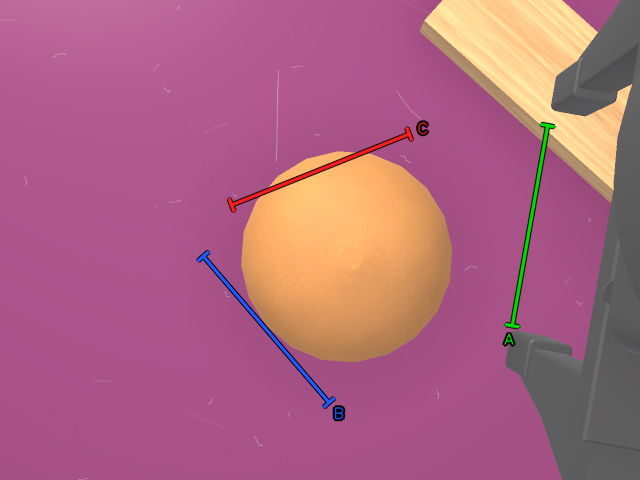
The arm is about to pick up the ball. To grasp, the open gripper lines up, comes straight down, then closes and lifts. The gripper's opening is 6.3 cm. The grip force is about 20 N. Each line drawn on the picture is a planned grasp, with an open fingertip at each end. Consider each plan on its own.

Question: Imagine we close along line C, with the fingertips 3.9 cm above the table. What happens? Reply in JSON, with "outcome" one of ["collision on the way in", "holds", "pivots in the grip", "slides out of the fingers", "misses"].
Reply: {"outcome": "slides out of the fingers"}

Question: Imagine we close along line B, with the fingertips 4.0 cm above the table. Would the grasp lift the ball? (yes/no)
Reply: no

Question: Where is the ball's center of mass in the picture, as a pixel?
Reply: [346, 256]
